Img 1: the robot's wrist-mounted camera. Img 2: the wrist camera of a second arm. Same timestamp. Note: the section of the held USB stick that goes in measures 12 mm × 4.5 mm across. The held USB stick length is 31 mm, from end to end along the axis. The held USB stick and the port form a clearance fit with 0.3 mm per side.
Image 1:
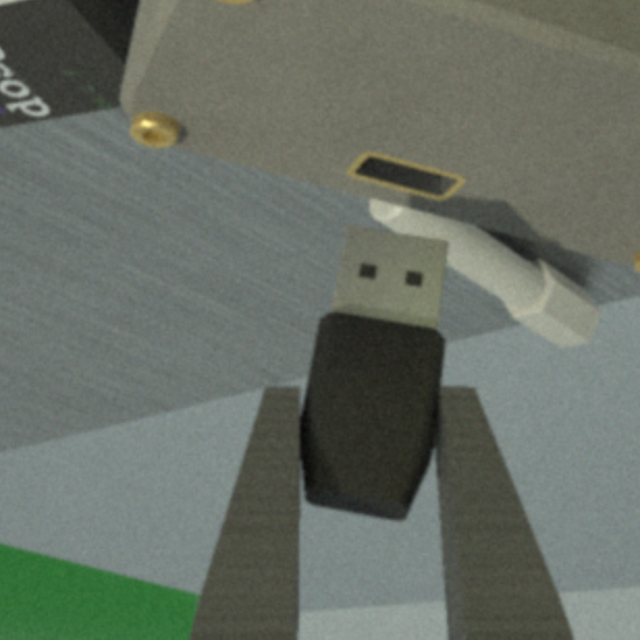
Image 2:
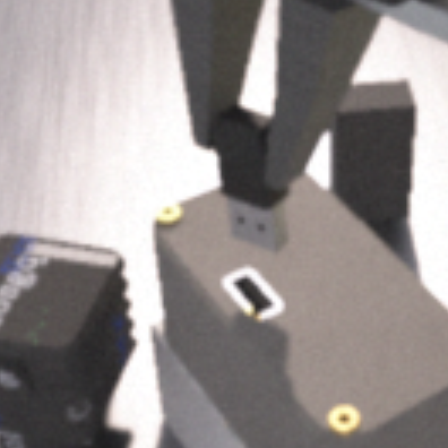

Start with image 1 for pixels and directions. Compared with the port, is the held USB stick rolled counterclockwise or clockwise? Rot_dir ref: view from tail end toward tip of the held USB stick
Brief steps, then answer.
Across its tip, its midline runs from (346, 233) to (447, 249)
Matched to the port, that would run from (350, 224) to (441, 258)
So it's rolled about 22° counterclockwise
So: Counterclockwise
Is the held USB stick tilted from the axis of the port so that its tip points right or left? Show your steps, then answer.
Tip at (396, 241)
30 mm back along its center line: (356, 497)
If it were straight, that would be at (387, 505)
The difference has a component of 30.9 px left
At about 9.84 px/mm, that's 30.9 / 9.84 = 3.1 mm
Its tail end leans asin(3.1 / 30) = 6° that way, so its tip points right
So: Right
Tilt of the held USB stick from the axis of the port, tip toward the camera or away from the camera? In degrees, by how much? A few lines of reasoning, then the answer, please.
If it were straight, the held USB stick would be seen about 63° from end-on
It's seen about 60° from end-on
Its tail end leans 63 - 60 = 3° toward the camera, so its tip points away from the camera
So: Away, 3 deg
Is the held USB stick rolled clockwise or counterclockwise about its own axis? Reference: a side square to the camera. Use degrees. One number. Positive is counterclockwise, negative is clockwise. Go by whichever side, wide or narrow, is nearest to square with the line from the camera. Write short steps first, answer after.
Across its tip, its midline runs from (346, 233) to (447, 249)
Square to the camera, that would run from (346, 232) to (447, 249)
So it's rolled about 1° counterclockwise
So: +1
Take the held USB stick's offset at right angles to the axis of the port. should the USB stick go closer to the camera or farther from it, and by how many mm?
farther from the camera, 4.6 mm
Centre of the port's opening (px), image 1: (406, 176)
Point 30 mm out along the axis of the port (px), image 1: (399, 408)
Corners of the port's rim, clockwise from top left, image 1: (368, 154), (459, 179), (441, 196), (352, 173)
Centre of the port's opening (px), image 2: (253, 293)
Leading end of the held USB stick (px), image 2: (260, 240)
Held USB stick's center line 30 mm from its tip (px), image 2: (246, 119)
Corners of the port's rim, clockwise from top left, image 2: (227, 281), (248, 272), (278, 306), (257, 316)
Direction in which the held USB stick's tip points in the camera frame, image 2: [0.00, 0.85, 0.53]
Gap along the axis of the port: 11.6 mm
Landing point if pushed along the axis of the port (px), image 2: (261, 279)
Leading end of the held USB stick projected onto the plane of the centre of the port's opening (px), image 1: (399, 157)
